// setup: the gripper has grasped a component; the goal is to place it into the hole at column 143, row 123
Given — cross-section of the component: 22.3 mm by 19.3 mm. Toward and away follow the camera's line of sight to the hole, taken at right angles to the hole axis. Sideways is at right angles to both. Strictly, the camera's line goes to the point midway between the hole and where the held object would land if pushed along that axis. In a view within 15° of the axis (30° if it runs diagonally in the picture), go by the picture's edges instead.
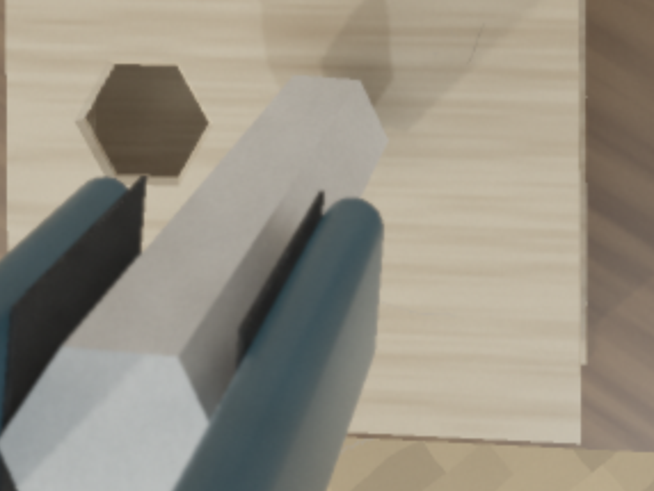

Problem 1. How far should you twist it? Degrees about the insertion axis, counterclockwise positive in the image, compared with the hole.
+4
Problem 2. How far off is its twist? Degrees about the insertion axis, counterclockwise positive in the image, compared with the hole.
-4
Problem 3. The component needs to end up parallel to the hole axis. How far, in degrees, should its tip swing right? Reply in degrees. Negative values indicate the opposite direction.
1
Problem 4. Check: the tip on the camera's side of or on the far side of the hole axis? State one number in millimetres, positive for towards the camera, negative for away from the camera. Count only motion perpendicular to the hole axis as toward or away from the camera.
25
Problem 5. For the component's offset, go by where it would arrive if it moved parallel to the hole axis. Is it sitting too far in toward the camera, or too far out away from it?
Too far in toward the camera
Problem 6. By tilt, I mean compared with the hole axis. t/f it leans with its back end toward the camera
true
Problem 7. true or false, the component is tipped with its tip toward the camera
false
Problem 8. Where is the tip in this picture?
(322, 135)
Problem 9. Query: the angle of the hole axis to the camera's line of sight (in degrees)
36 deg
